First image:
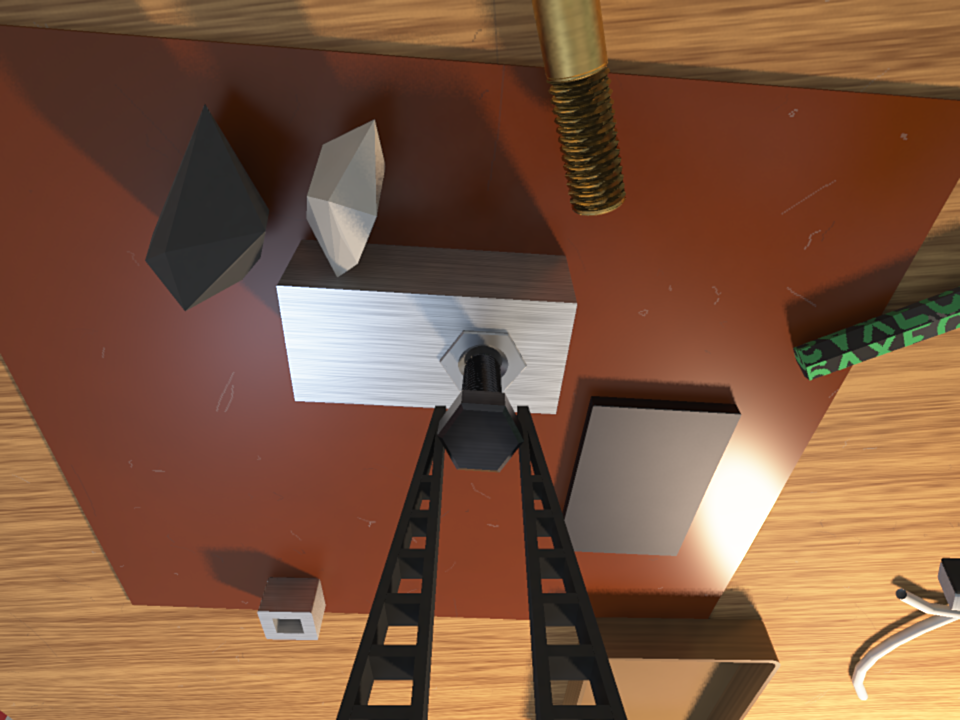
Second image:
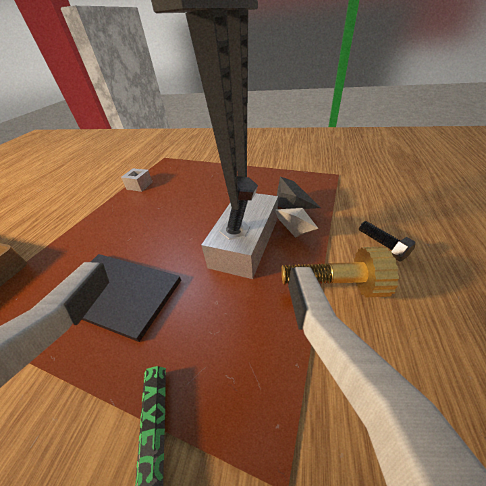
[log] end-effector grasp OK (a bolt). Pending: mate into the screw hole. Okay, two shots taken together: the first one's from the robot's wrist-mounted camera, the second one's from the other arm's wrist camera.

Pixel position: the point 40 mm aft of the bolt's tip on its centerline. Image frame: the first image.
[480, 428]
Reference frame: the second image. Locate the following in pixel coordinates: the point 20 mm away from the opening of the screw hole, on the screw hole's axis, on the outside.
[232, 210]
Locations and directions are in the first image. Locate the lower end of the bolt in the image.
[482, 370]
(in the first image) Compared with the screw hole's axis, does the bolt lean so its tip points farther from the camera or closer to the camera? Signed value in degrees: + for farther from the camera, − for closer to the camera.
16
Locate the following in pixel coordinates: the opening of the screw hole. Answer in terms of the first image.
[483, 364]
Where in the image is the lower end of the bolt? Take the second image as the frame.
[233, 226]
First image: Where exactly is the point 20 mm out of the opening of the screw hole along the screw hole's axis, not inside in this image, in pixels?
[483, 406]
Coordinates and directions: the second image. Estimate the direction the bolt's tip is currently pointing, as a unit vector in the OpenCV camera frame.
[-0.21, 0.66, 0.72]
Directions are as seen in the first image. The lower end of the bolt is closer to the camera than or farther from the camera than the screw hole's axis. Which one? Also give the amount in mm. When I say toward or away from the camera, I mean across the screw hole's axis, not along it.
Farther, 0.8 mm
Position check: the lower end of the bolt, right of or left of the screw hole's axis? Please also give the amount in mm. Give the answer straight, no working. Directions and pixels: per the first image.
Left, 0.3 mm
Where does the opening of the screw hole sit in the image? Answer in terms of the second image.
[234, 228]
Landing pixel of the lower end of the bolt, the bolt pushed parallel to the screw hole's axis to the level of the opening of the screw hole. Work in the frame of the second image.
[234, 228]
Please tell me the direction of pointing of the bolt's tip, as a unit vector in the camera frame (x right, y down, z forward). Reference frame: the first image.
[0.01, -0.36, 0.93]
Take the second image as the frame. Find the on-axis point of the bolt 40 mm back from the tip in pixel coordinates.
[243, 190]
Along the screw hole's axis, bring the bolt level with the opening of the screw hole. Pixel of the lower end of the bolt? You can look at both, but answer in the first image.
[482, 366]
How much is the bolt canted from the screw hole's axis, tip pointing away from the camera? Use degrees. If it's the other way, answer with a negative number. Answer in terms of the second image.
6
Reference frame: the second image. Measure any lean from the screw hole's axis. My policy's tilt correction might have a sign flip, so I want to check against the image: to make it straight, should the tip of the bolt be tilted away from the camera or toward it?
The tip should be tilted toward the camera.
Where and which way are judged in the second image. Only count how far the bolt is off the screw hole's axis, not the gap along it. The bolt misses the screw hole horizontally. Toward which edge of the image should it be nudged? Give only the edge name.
right
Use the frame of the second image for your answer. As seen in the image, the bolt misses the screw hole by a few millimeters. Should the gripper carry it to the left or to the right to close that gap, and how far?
To the right, 0.7 mm
